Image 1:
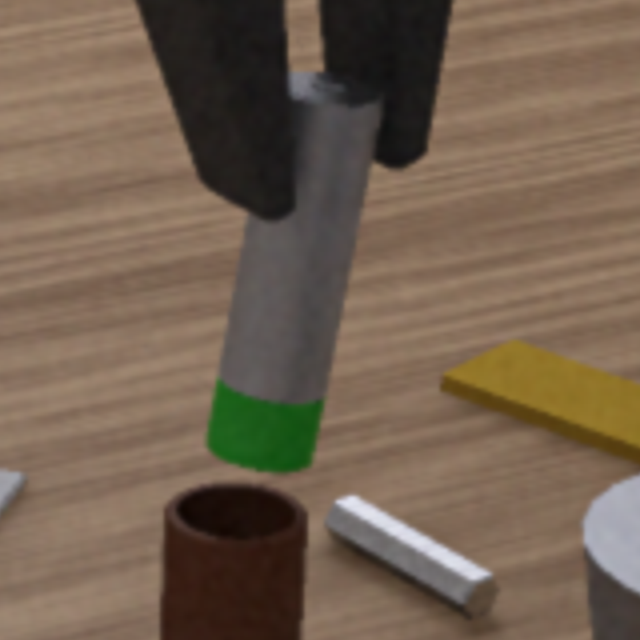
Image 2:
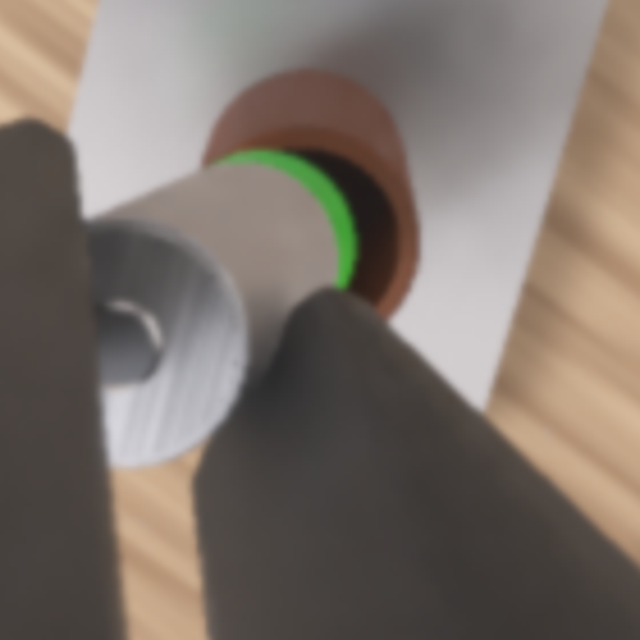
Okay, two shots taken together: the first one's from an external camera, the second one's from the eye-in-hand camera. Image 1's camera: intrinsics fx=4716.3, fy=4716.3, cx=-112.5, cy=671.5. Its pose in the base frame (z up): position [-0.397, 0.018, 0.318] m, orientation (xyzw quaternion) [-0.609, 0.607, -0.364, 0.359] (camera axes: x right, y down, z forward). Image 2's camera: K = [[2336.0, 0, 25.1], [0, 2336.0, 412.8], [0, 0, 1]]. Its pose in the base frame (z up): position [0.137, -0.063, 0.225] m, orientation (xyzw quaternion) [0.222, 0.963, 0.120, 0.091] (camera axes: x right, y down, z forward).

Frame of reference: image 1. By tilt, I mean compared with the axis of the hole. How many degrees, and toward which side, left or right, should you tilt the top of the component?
8 degrees, left
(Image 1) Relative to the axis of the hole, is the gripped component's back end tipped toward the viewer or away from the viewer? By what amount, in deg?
Away, 5°
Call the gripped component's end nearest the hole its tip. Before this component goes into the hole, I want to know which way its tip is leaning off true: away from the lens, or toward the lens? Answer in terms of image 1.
Toward the lens
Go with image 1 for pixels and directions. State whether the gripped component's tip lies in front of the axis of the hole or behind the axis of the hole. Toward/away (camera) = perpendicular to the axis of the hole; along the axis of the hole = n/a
Behind
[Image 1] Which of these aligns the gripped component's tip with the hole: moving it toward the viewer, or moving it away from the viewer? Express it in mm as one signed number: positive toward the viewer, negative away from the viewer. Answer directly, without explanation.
2.3
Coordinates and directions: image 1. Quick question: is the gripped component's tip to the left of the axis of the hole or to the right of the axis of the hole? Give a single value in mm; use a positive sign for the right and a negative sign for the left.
2.5
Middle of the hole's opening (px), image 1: [236, 512]
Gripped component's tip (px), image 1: [258, 454]
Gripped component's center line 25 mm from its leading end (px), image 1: [293, 273]
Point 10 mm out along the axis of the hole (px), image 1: [239, 443]
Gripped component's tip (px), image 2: [260, 245]
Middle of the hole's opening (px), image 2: [301, 245]
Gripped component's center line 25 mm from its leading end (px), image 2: [201, 287]
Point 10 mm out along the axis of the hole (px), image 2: [299, 272]
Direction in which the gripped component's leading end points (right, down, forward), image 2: [0.25, -0.18, 0.95]
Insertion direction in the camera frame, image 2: [0.12, -0.27, 0.95]
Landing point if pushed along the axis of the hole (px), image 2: [263, 225]
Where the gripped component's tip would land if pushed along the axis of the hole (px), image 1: [256, 505]
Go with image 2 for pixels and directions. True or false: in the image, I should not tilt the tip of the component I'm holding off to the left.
False
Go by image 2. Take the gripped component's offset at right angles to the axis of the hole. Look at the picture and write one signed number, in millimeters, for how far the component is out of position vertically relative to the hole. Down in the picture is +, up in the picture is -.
-1.5 mm
